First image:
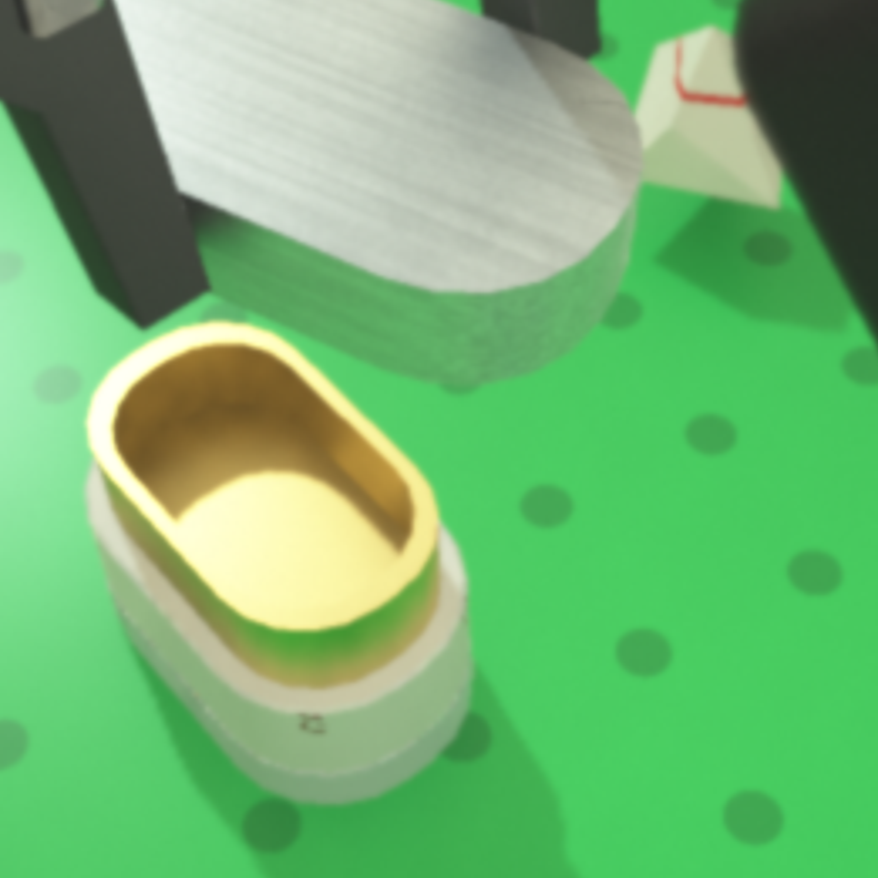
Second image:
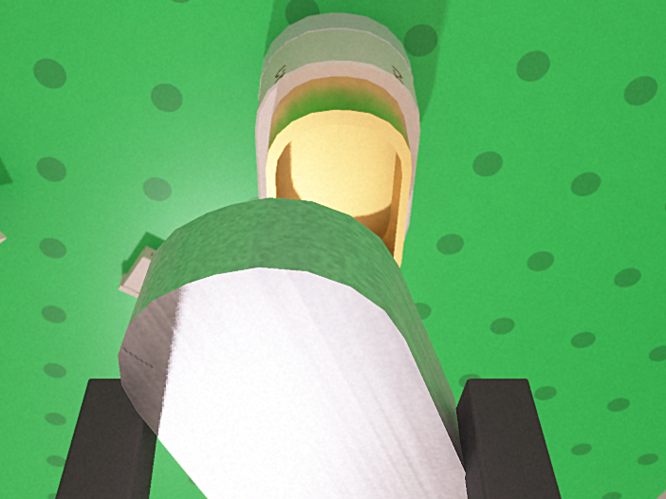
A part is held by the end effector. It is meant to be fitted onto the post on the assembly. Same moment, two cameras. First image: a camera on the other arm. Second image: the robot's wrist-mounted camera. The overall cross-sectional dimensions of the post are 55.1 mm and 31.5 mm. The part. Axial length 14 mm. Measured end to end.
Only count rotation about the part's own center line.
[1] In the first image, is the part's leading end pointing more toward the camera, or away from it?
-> away
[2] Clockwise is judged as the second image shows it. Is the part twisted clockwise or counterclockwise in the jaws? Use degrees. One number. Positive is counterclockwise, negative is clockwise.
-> 22.7
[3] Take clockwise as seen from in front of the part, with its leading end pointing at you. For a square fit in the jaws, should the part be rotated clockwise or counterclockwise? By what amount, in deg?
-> counterclockwise, 22.7 degrees
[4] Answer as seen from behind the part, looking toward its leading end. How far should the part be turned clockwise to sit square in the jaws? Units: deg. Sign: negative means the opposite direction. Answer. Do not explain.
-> 22.7
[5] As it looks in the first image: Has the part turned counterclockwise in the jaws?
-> yes
